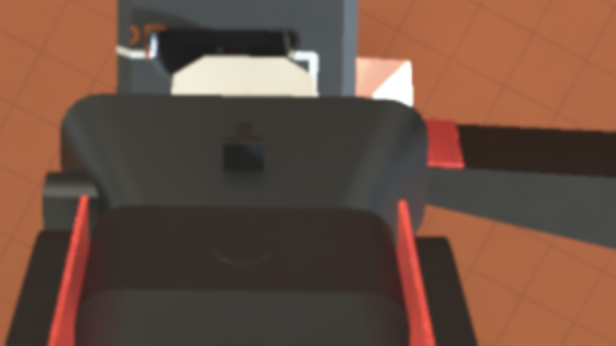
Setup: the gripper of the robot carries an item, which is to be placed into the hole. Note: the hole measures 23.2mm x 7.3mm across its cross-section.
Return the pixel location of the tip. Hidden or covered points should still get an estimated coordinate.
[244, 65]
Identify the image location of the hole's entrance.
[221, 54]
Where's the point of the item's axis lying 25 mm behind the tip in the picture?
[243, 155]
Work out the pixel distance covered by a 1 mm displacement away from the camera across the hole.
6.3
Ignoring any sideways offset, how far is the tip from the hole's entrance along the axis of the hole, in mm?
3.2 mm
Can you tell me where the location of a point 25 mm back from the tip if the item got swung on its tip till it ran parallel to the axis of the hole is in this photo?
[248, 125]
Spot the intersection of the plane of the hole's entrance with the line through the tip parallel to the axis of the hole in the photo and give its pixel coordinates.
[244, 59]
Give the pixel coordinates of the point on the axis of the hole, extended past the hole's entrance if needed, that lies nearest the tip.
[221, 60]
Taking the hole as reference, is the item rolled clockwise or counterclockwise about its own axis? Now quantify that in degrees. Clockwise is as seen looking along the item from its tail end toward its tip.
0°
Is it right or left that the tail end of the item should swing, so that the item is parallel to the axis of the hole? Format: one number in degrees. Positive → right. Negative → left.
2
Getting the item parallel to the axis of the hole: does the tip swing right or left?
Left
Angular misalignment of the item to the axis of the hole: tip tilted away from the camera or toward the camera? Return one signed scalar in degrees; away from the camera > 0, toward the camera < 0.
-10
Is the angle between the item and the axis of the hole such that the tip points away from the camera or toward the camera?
Toward
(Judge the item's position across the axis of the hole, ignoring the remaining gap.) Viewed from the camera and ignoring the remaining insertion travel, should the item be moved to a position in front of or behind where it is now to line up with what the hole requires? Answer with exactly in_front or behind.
in_front
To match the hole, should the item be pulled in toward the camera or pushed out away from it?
Pulled in
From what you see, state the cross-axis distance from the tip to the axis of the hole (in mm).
3.6 mm
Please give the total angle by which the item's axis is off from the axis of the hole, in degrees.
10°
